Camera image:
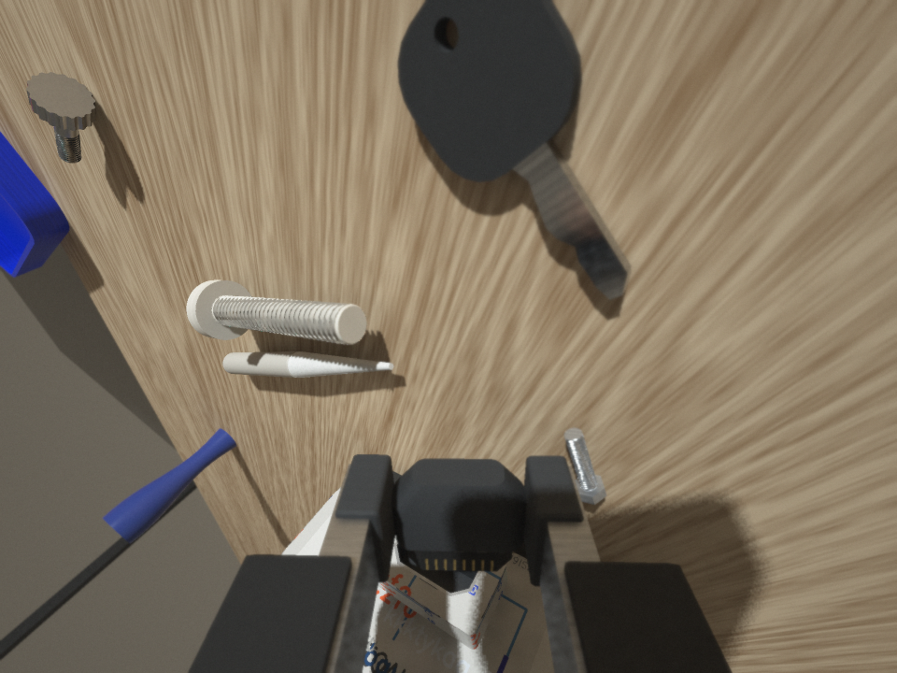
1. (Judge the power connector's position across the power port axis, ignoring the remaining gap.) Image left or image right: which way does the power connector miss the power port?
Image right
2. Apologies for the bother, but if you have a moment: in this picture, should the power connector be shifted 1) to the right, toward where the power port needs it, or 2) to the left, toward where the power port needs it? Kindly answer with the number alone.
2
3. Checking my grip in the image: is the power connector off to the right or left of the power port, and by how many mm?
Right, 7 mm
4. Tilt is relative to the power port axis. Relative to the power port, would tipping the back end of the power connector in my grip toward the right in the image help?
No
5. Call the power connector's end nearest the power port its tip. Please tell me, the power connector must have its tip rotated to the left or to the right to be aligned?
To the right.
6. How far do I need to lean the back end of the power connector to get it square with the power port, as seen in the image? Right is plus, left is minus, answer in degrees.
-8°
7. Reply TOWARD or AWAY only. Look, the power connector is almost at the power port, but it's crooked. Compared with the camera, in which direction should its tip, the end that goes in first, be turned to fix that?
AWAY
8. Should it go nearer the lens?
No
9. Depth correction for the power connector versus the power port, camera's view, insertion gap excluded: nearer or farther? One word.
farther
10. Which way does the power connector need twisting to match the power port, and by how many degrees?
Clockwise, 30°
